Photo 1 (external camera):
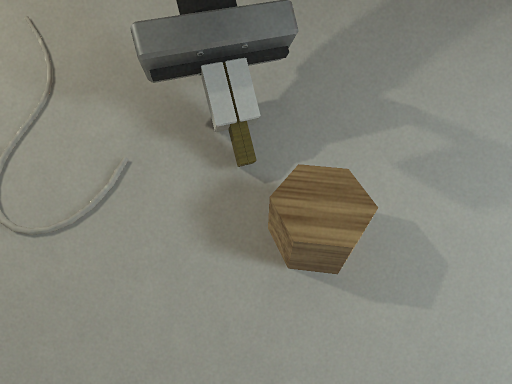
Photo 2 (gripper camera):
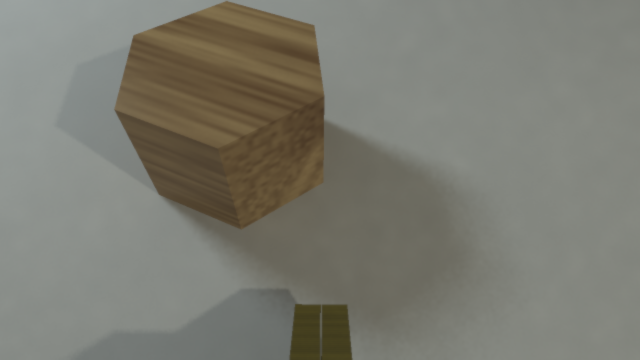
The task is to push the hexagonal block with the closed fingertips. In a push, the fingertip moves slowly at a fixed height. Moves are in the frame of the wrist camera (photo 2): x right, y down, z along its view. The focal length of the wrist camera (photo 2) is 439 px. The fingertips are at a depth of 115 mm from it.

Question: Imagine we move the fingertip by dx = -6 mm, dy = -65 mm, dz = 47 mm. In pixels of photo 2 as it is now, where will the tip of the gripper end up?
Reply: (303, 115)

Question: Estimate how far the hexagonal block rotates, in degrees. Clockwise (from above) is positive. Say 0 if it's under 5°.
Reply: -40
